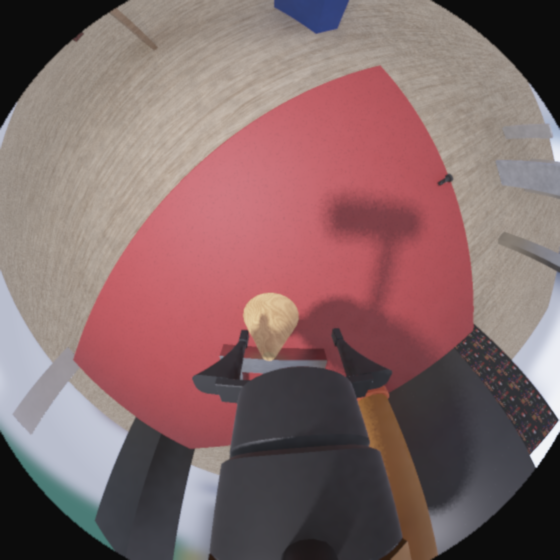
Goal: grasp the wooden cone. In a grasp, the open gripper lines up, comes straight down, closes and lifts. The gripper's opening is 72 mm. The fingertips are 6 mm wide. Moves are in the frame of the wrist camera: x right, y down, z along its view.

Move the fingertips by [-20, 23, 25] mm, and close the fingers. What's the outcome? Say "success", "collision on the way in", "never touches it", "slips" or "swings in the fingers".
success

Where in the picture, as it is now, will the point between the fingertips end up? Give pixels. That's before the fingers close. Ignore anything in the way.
[269, 348]

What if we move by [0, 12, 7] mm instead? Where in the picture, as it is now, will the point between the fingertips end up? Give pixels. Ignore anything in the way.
[290, 343]

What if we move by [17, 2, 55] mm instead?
[302, 322]
